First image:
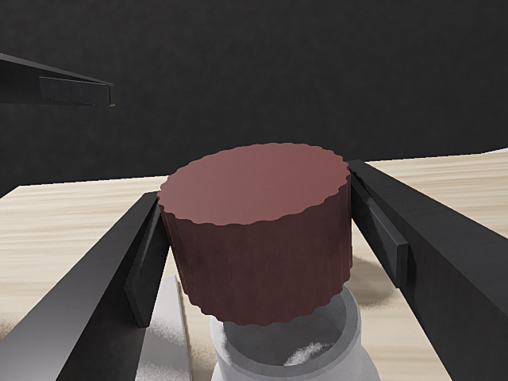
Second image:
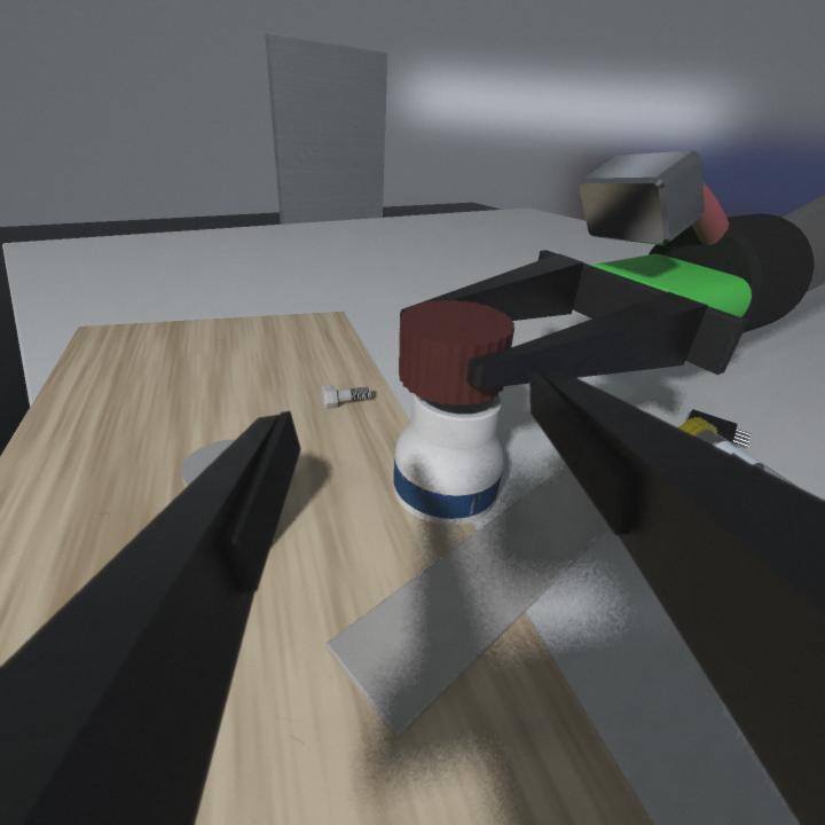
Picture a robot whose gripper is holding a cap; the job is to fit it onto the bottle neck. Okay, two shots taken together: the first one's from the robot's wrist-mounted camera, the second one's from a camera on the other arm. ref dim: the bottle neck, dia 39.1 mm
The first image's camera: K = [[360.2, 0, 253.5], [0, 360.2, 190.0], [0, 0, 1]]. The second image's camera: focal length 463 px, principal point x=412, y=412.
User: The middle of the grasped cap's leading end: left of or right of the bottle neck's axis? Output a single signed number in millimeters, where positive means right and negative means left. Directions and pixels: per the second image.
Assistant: -3.5
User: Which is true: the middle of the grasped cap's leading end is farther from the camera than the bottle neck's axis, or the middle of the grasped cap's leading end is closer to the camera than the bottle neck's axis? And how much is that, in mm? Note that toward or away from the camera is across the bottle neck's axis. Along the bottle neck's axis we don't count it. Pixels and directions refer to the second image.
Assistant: 6.2 mm closer
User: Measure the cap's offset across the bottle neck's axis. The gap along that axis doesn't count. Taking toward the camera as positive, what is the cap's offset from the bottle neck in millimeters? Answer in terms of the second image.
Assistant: 6.2 mm
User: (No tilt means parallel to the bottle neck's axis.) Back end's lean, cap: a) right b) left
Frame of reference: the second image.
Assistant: b
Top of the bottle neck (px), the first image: x=283, y=310
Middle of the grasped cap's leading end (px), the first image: x=265, y=260
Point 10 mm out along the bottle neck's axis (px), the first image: x=279, y=281
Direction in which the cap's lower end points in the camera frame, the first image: [0.14, 0.89, 0.43]
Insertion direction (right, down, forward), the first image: [0.13, 0.88, 0.46]
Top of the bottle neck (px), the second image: x=457, y=394
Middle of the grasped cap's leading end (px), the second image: x=451, y=376
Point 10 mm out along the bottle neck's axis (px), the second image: x=460, y=374
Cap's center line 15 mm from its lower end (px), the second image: x=454, y=343
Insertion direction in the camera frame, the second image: [-0.07, 0.84, 0.54]
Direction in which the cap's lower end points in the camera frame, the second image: [-0.04, 0.83, 0.56]
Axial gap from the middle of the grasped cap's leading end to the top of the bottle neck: 11.8 mm
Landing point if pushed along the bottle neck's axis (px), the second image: x=448, y=400
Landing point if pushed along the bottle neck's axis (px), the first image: x=270, y=294
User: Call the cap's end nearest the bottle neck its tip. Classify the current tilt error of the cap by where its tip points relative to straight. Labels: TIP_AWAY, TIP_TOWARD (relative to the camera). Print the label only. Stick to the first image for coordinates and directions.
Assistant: TIP_TOWARD
